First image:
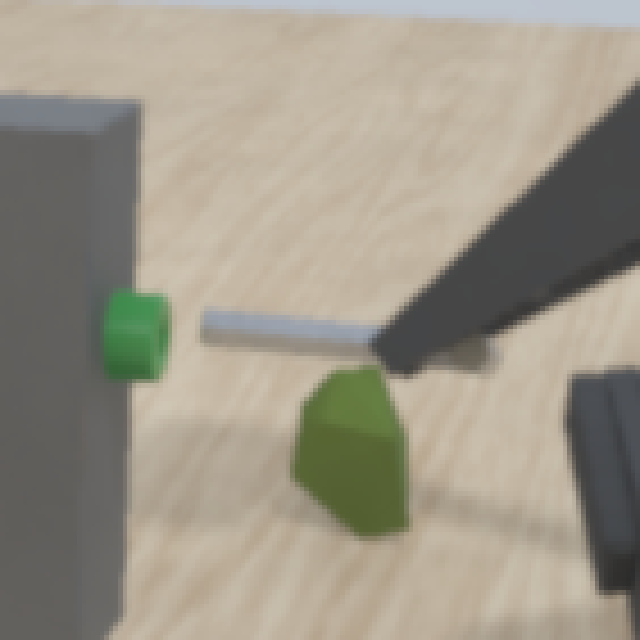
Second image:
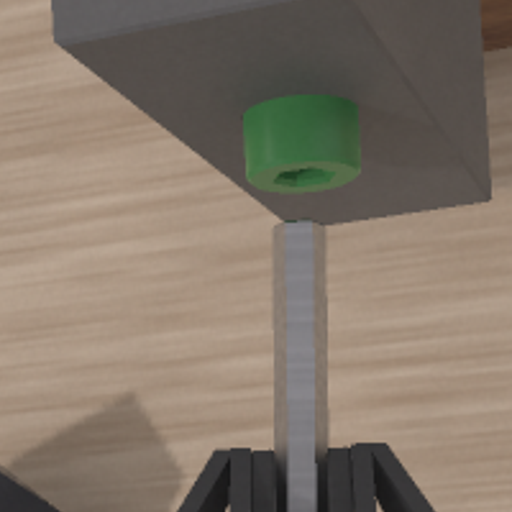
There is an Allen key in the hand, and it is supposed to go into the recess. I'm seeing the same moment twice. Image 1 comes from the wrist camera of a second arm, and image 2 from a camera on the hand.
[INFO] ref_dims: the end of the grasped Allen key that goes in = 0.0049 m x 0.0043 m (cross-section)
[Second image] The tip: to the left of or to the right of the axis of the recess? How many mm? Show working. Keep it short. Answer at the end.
Tip at (299, 224), recess at (304, 177)
Gap along the axis ≈ 4.8 mm
Pushed straight in, it lands at (296, 172)
Its miss has a component of 7.7 px to the left
Scale that way ≈ 10.88 px/mm
Offset = 7.7 / 10.88 = 0.7 mm
Answer: 0.7 mm left

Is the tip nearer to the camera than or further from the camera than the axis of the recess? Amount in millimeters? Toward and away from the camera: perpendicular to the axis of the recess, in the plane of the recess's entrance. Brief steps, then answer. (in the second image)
The second image: tip at (299, 224), recess at (304, 177)
The first image: tip at (204, 327), recess at (163, 339)
Let g be the gap along the axis, d the offset away from the second image's camera, and s the offset to the right in the second image
s ≈ -0.7 mm
In the second image it looks 4.1 mm out along the axis: 0.96 g + 0.28 d = 4.1
In the first image it looks -1.9 mm across the axis (down is positive): 1.0 d + 0.01 s = -1.9
Solving: g = 4.8 mm, d = -1.9 mm
Answer: 1.9 mm nearer
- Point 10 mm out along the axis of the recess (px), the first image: (247, 346)
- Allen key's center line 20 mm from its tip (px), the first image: (373, 343)
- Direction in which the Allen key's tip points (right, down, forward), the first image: [-0.95, -0.13, 0.30]
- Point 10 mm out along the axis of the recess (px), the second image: (310, 284)
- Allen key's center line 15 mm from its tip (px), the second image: (300, 388)
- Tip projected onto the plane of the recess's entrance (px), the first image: (163, 323)

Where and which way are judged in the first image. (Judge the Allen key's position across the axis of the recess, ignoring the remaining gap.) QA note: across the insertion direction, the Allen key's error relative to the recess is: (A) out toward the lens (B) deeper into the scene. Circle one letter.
A

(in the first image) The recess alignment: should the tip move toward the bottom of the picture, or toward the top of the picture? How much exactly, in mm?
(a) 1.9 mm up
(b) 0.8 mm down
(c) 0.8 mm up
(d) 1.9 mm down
d
